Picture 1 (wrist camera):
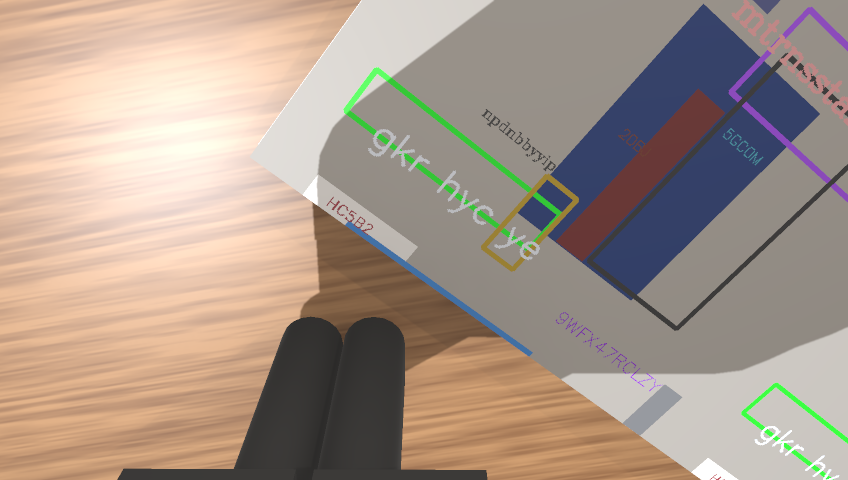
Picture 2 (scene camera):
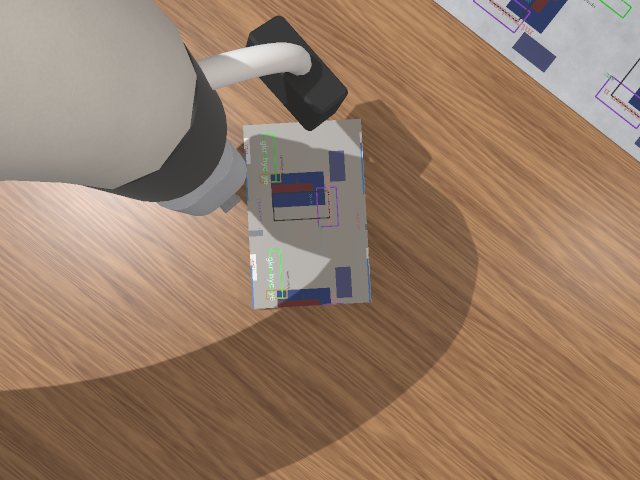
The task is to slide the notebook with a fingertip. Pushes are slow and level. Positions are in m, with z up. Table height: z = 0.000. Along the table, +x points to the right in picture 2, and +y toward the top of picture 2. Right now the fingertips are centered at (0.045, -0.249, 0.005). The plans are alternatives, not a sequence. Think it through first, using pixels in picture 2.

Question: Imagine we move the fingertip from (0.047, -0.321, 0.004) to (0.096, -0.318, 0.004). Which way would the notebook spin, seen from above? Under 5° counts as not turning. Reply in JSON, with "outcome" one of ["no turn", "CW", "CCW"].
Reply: Center of mass: (307, 214)
Path: (219, 267) to (283, 264)
Looking along the push, its line passes 0.037 m right of the center of mass.
Pushing on the right turns it counterclockwise.
Answer: {"outcome": "CCW"}

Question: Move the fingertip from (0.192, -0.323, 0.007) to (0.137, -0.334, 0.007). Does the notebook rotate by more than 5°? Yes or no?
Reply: Center of mass: (307, 214)
Path: (410, 271) to (337, 286)
Looking along the push, its line passes 0.058 m left of the center of mass.
Pushing on the left turns it clockwise.
Answer: Yes

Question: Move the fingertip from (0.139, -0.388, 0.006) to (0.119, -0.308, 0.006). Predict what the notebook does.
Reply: Center of mass: (307, 214)
Path: (340, 357) to (313, 251)
Looking along the push, its line passes 0.002 m left of the center of mass.
That leaves almost no lever to turn it.
Answer: It slides along with almost no turn.

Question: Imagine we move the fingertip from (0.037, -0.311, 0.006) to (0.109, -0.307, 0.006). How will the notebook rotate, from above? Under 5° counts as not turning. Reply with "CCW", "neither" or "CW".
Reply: Center of mass: (307, 214)
Path: (205, 255) to (301, 249)
Looking along the push, its line passes 0.027 m right of the center of mass.
Pushing on the right turns it counterclockwise.
Answer: CCW

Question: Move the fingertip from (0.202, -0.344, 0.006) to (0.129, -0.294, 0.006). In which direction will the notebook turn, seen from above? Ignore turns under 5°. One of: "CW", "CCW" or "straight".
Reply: Center of mass: (307, 214)
Path: (423, 299) to (327, 231)
Looking along the push, its line passes 0.002 m left of the center of mass.
The fingertip meets that side 38° from head-on, so it slides along it, and the force ends up left of the center of mass.
That turns it clockwise.
Answer: CW

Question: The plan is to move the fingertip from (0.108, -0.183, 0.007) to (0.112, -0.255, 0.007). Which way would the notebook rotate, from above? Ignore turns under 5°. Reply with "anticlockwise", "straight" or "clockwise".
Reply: Center of mass: (307, 214)
Path: (299, 86) to (304, 180)
The line of the push goes through the center of mass.
That leaves almost no lever to turn it.
Answer: straight
